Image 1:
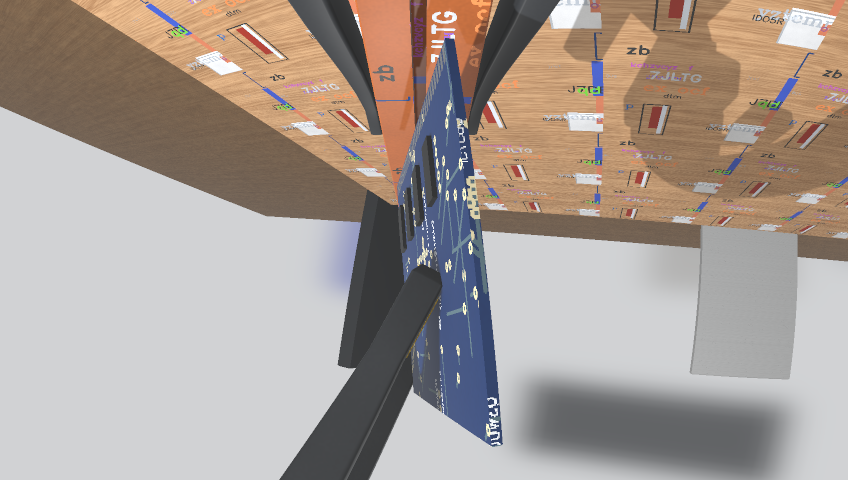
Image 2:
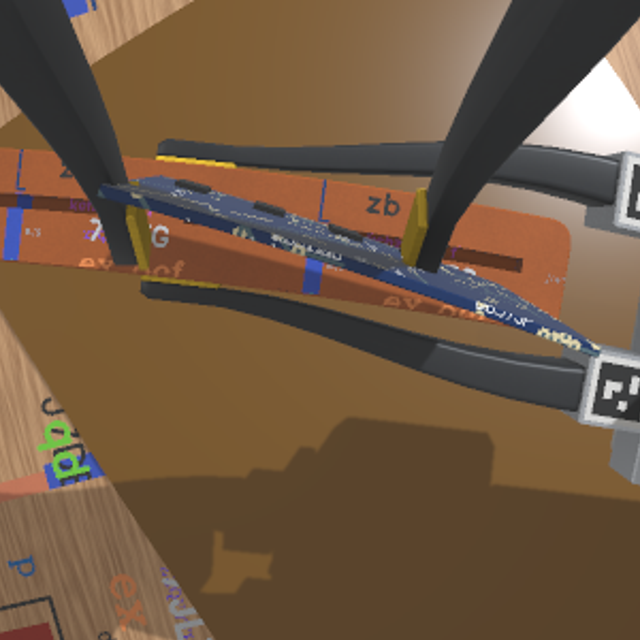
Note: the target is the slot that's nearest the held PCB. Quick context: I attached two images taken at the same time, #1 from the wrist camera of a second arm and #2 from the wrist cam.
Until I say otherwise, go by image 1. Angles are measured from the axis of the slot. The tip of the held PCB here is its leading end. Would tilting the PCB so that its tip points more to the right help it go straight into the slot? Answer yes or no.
yes
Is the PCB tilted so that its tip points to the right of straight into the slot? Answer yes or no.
no
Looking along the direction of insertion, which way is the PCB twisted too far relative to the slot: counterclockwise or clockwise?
clockwise
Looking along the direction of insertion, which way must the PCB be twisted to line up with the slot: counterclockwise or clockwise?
counterclockwise
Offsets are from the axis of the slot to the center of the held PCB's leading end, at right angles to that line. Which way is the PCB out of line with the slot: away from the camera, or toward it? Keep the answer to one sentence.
It is out of line away from the camera.
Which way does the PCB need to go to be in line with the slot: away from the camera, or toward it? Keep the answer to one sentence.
It needs to go toward the camera.
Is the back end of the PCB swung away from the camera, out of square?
No
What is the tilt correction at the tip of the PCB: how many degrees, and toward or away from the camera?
2° toward the camera
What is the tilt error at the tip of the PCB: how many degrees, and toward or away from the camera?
2° away from the camera
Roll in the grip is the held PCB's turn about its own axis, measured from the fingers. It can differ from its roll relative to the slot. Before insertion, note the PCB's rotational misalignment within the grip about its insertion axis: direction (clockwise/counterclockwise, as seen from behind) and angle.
Clockwise, 16°
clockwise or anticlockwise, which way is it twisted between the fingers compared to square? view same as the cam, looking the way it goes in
clockwise
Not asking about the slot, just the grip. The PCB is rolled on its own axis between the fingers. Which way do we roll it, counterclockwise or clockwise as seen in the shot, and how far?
Counterclockwise, 16°
